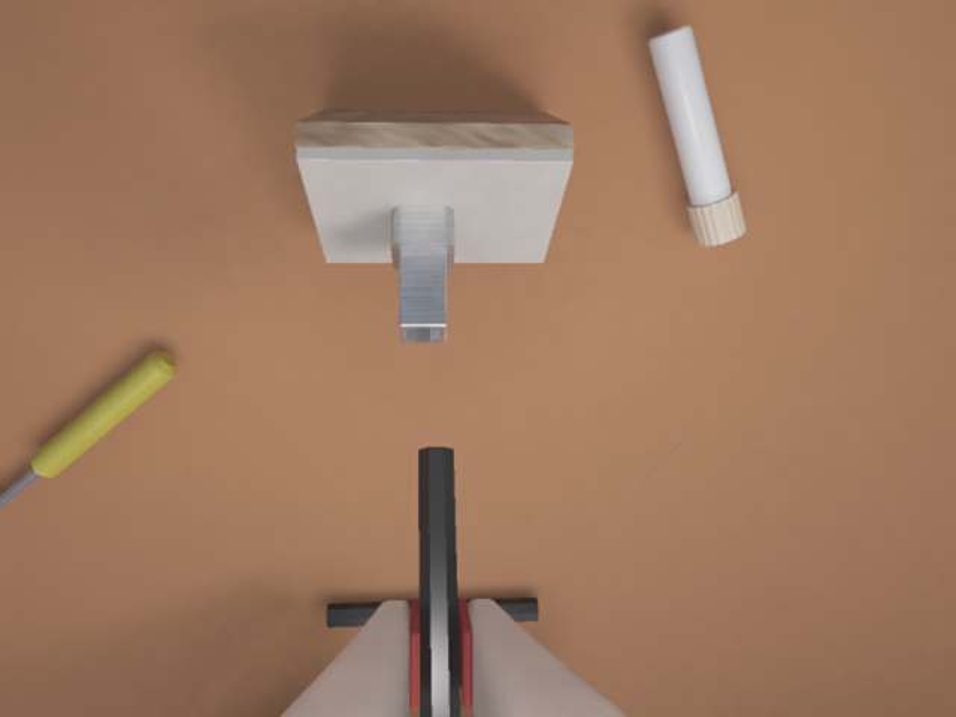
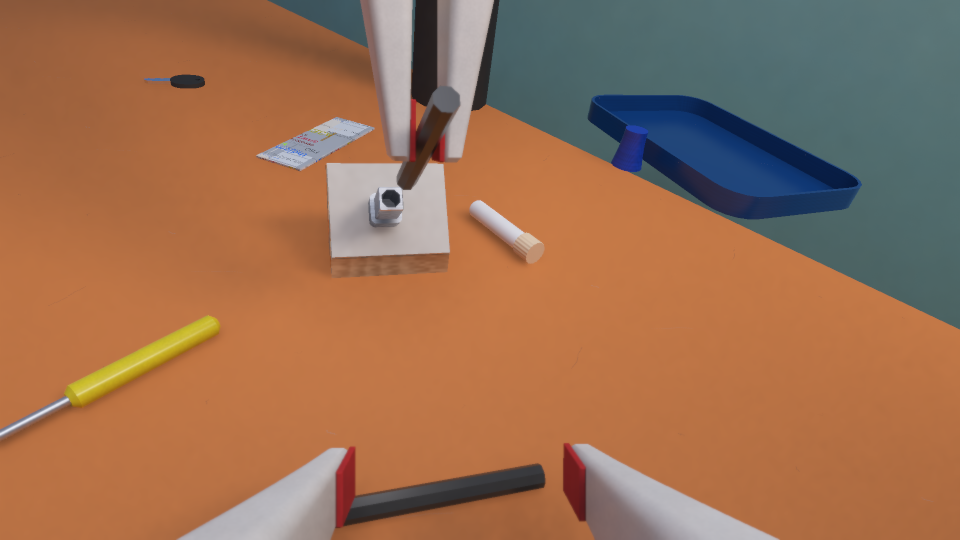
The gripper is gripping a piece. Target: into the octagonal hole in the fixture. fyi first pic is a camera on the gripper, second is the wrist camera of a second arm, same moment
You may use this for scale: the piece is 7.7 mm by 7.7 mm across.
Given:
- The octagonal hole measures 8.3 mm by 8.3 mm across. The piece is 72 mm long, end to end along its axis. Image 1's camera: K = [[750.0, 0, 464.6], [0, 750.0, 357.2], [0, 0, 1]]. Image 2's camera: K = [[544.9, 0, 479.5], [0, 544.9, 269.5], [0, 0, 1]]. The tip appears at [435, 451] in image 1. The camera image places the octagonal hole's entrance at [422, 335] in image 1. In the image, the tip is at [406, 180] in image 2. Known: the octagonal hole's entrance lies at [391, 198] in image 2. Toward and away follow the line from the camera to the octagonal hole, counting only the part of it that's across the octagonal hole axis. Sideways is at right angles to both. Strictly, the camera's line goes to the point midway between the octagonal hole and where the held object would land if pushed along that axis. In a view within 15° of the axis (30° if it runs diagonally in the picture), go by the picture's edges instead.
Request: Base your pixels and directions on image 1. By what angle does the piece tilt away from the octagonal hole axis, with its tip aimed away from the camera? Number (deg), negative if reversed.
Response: 3
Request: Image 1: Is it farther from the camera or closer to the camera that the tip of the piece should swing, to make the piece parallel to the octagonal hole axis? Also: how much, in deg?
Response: Closer, 3 degrees
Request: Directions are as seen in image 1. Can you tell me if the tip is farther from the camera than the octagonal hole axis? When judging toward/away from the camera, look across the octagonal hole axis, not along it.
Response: No
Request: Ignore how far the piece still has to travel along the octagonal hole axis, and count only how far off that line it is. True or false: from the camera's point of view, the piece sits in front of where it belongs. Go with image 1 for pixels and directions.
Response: True
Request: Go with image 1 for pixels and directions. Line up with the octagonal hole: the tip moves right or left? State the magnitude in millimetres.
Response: Left, 2.8 mm
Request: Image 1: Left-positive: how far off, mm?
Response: -2.8 mm
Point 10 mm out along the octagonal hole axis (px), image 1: [422, 376]
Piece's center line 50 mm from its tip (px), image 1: [440, 705]
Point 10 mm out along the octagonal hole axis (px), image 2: [393, 193]
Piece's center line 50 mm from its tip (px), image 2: [430, 131]
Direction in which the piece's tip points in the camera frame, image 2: [-0.28, 0.16, 0.95]
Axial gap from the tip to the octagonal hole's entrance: 27.5 mm
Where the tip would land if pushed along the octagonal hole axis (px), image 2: [397, 196]
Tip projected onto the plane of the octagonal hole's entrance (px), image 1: [435, 333]
